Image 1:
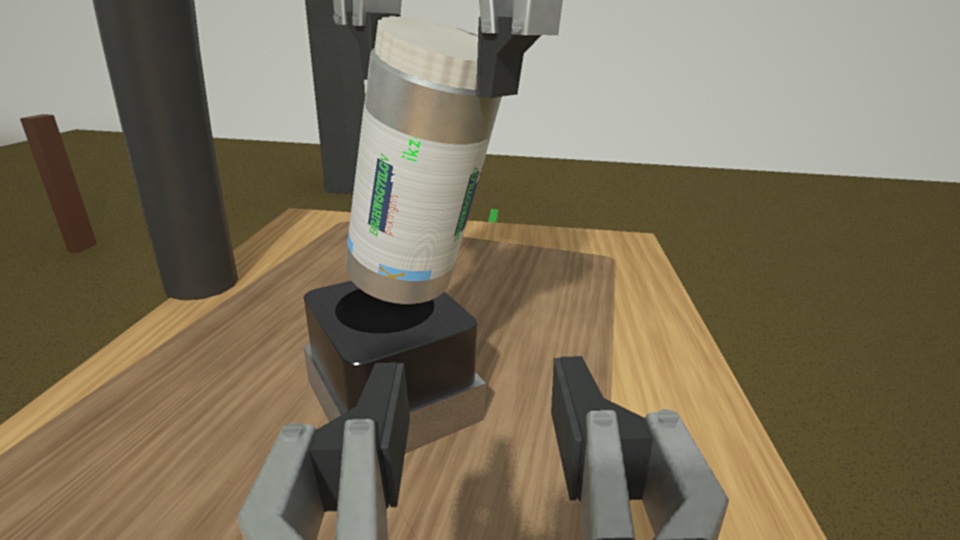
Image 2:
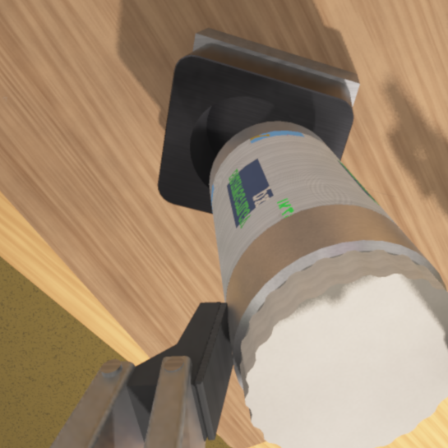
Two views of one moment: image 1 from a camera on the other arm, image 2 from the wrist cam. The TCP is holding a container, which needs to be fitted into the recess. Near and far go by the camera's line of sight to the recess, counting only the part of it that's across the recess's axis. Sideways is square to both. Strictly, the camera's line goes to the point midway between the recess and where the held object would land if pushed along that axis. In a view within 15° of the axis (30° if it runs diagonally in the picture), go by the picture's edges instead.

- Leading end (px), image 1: (398,270)
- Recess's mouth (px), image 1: (385,306)
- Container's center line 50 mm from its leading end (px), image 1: (412,202)
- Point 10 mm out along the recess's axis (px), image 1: (384,293)
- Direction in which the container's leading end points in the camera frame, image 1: [-0.25, 0.78, 0.57]
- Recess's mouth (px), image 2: (248,154)
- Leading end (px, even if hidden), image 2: (274,182)
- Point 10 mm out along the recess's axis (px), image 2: (245,160)
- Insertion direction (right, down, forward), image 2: [-0.02, -0.45, 0.89]
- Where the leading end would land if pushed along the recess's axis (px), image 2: (281,159)
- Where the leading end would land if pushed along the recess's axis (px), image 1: (400,318)

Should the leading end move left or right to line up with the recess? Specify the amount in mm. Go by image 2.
Left, 18.5 mm

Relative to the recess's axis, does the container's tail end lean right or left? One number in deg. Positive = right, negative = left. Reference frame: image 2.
14

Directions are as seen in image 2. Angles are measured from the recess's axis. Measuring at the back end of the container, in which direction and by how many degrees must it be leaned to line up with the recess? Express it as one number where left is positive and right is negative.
+14°

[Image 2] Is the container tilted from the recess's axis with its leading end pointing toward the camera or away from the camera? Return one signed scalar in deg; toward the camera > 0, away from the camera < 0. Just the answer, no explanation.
-7

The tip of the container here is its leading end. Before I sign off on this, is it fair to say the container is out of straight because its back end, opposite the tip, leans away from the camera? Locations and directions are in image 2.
No
